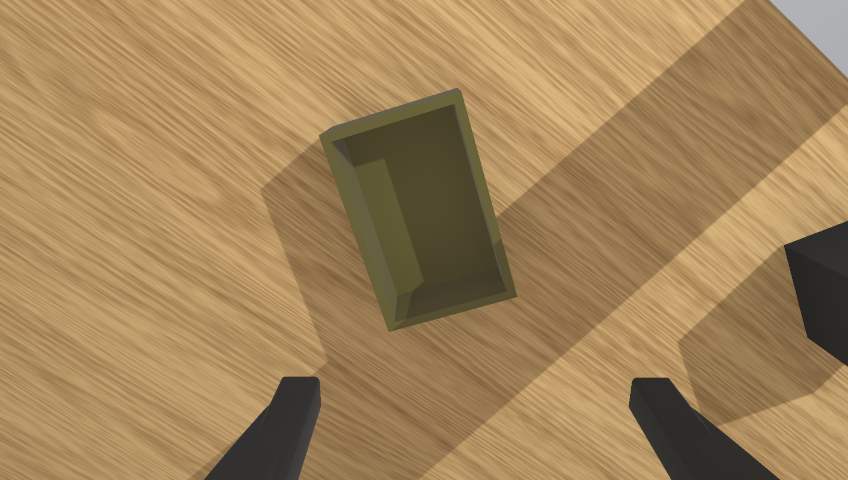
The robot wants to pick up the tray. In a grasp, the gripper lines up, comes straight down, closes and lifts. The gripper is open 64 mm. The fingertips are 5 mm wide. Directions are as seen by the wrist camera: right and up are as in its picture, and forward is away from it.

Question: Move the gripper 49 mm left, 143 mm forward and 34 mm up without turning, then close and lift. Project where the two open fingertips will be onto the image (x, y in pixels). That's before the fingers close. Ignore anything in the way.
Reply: (272, 234) and (410, 234)

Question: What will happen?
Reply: It's held firmly, and lifts cleanly.

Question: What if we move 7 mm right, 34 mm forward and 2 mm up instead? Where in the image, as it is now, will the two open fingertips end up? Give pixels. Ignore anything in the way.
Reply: (370, 351) and (608, 351)

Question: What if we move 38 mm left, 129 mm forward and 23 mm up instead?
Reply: (289, 259) and (434, 259)

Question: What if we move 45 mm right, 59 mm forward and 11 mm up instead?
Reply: (499, 305) and (704, 305)

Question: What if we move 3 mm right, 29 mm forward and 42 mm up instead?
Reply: (353, 198) and (600, 199)

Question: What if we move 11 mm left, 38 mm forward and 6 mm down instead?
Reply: (308, 375) and (539, 376)

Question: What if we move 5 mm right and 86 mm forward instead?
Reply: (378, 327) and (555, 327)

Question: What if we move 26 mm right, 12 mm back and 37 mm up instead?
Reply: (448, 211) and (793, 212)
